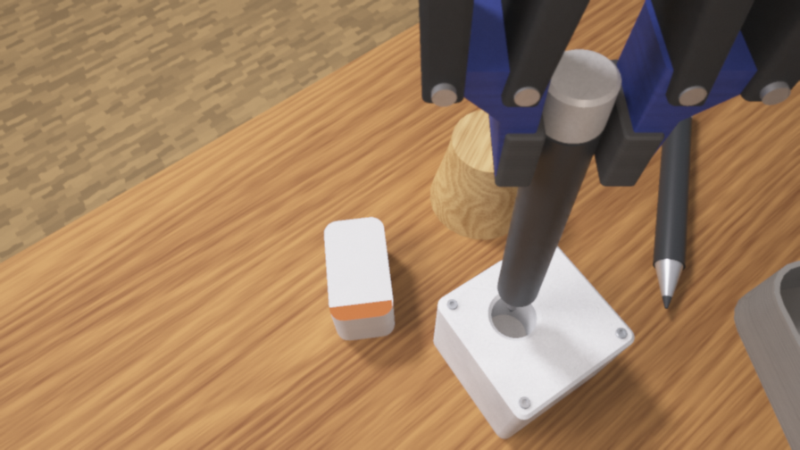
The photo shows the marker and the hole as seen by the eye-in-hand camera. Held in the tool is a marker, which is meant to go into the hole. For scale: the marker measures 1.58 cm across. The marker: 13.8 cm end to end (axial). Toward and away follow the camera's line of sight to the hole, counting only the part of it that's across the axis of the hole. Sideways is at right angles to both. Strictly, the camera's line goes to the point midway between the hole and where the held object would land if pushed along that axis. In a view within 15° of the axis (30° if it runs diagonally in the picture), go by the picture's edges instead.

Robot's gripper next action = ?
Tilt the marker's tail end 3 deg right, pivoting on its bottom. Move the marker 2.2 mm right. Then slide it straight in.
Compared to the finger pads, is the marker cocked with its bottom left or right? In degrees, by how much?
3 deg right
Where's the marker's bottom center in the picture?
x=511, y=310
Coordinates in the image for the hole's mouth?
x=514, y=314
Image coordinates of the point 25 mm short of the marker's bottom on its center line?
x=517, y=287
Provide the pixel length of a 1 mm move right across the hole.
2.4
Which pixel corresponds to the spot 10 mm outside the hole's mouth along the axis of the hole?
x=518, y=306
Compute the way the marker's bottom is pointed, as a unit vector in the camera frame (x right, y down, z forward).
[0.06, 0.48, 0.88]
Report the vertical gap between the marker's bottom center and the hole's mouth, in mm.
2.4
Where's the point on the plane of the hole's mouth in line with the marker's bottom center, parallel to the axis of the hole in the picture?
x=510, y=312
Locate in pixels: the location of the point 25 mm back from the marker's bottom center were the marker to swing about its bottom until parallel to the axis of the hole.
x=521, y=287
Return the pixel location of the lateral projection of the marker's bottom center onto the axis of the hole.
x=515, y=313
